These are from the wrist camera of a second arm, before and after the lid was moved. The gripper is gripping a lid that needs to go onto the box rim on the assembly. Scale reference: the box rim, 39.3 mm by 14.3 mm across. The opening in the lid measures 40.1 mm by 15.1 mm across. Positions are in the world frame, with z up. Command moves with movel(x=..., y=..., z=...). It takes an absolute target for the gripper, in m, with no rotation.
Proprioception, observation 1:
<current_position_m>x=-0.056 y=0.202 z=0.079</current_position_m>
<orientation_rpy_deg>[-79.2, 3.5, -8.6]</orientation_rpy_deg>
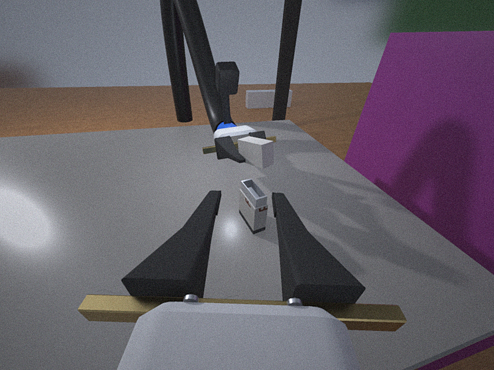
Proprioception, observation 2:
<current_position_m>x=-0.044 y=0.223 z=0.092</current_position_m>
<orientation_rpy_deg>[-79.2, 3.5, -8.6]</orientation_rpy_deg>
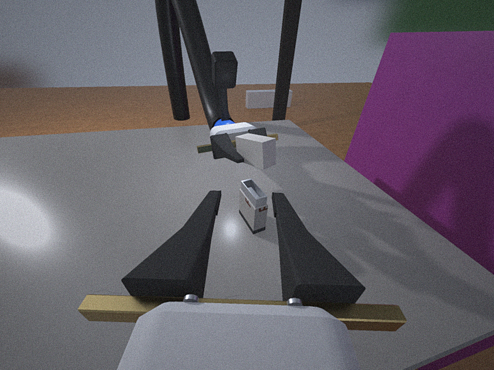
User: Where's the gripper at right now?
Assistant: x=-0.044 y=0.223 z=0.092
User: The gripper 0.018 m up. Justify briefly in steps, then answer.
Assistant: Now at x=-0.044 y=0.223 z=0.092
Move by x=0.000 y=0.000 z=0.018
x: -0.044 + 0.000 = -0.044
y: 0.223 + 0.000 = 0.223
z: 0.092 + 0.018 = 0.110
Answer: movel(x=-0.044, y=0.223, z=0.110)
